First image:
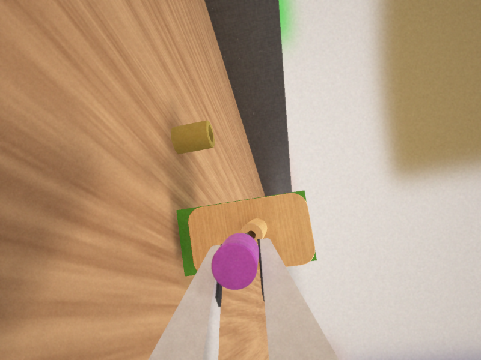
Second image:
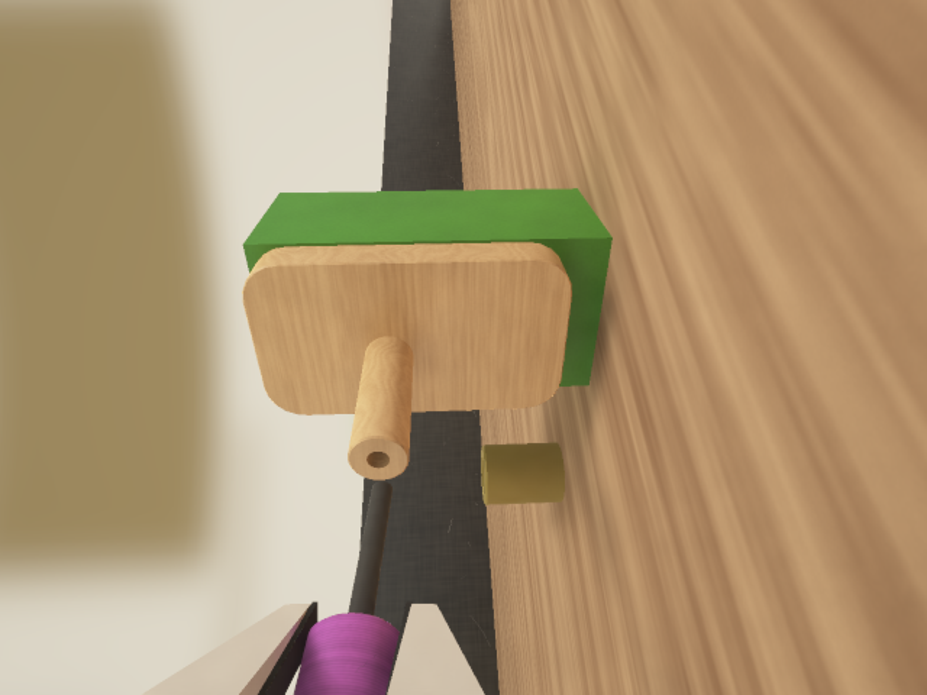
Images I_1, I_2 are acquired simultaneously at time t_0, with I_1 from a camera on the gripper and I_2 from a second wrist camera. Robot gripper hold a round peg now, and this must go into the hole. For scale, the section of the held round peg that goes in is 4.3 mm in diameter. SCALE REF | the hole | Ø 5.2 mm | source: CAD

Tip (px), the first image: (246, 237)
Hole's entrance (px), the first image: (250, 235)
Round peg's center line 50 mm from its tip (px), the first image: (235, 262)
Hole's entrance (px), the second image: (378, 459)
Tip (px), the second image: (382, 488)
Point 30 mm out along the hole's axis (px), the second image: (365, 581)
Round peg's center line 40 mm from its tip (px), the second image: (348, 685)
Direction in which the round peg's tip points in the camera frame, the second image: [0.00, -0.52, 0.86]
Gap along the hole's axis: 8.3 mm
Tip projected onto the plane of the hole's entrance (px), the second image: (385, 460)
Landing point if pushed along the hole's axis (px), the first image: (248, 235)

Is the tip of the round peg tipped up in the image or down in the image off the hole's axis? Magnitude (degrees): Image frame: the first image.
Up, 2°

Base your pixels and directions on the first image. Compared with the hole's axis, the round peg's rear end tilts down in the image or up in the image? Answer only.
Down

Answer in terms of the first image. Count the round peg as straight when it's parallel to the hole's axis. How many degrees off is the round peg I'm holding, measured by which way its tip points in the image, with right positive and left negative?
-3°

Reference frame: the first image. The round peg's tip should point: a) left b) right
b

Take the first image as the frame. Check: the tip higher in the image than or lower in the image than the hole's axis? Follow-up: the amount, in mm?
Lower, 0.1 mm
